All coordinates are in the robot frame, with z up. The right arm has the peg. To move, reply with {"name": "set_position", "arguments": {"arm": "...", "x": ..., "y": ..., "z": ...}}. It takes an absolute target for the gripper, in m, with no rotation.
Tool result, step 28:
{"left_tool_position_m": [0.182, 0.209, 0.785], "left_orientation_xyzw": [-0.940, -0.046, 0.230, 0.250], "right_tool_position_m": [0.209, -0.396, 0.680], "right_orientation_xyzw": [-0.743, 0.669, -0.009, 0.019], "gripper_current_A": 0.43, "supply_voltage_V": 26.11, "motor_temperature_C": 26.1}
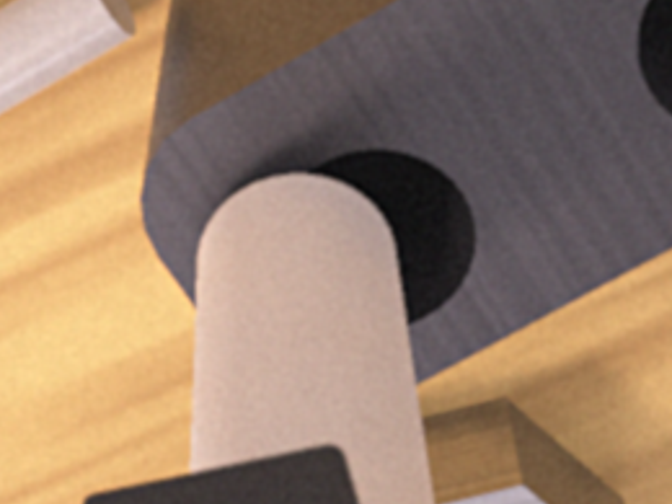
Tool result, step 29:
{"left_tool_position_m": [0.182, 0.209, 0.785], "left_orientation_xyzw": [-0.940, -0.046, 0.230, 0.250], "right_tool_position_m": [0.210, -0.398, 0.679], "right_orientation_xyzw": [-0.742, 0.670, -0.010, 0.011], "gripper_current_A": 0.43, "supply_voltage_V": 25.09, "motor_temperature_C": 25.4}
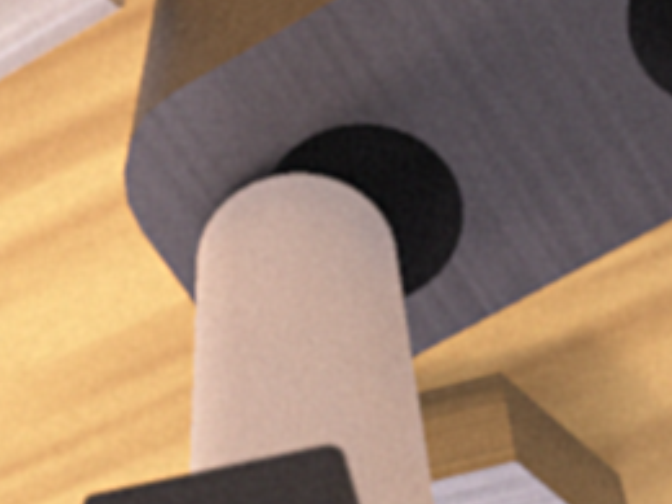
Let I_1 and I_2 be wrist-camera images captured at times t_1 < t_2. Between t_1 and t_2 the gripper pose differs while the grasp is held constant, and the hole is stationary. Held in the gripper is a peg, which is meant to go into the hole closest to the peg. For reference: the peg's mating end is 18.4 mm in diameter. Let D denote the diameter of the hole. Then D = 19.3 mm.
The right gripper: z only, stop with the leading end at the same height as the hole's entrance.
{"name": "set_position", "arguments": {"arm": "right", "x": 0.210, "y": -0.398, "z": 0.678}}
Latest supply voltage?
25.09 V
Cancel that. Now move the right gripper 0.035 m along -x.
{"name": "set_position", "arguments": {"arm": "right", "x": 0.175, "y": -0.398, "z": 0.679}}
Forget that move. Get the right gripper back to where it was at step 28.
{"name": "set_position", "arguments": {"arm": "right", "x": 0.209, "y": -0.396, "z": 0.680}}
